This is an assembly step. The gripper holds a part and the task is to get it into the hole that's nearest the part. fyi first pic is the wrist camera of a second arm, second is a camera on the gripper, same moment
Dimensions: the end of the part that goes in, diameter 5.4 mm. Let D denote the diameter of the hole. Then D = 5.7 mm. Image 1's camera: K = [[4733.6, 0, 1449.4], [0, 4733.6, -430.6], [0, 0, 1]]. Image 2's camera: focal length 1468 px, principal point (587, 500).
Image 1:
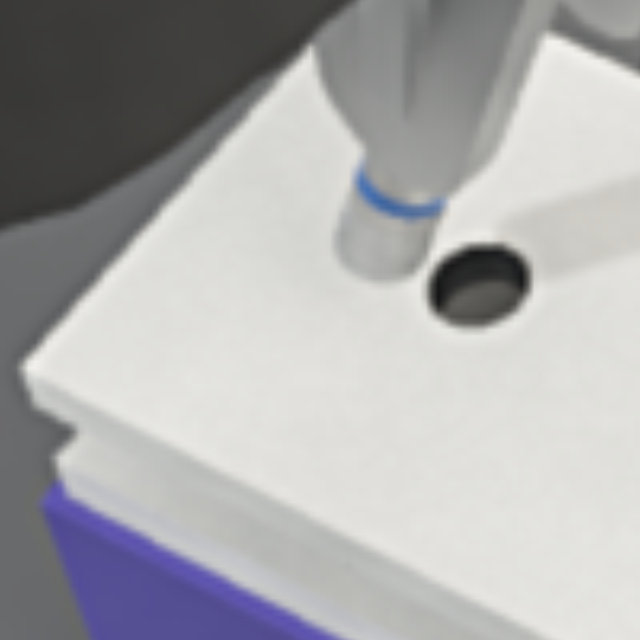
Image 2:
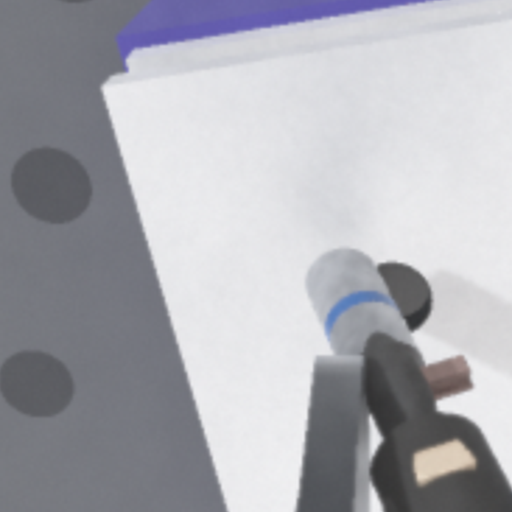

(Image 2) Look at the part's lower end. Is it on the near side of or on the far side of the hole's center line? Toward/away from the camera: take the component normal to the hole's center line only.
Near side
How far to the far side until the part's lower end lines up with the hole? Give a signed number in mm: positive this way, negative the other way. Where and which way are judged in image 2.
+2.8
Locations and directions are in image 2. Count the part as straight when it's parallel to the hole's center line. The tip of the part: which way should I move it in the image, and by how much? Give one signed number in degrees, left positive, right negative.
-18.9°
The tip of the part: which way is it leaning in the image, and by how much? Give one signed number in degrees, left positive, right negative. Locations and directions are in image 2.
18.9°
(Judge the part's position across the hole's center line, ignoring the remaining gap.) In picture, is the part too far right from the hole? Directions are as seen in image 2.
No
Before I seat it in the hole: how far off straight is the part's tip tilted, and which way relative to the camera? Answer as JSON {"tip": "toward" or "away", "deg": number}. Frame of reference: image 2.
{"tip": "toward", "deg": 10.8}
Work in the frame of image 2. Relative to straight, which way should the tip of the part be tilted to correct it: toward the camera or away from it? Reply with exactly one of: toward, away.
away
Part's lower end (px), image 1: (379, 248)
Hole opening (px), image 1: (478, 285)
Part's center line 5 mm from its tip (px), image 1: (399, 192)
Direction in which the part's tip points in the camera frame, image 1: [-0.36, 0.71, 0.60]
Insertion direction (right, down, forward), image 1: [-0.01, 0.70, 0.72]
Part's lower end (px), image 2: (340, 278)
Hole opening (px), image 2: (392, 299)
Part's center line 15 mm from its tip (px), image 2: (399, 399)
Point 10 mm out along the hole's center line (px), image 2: (389, 349)
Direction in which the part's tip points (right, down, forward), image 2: [-0.37, -0.63, 0.68]
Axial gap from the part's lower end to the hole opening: 4.5 mm
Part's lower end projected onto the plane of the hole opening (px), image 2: (343, 258)
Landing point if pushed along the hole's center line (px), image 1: (391, 295)
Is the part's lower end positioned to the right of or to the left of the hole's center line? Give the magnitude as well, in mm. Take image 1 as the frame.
4.8 mm left
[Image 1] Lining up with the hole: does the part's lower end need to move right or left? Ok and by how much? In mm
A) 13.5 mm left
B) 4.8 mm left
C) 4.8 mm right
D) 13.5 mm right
C
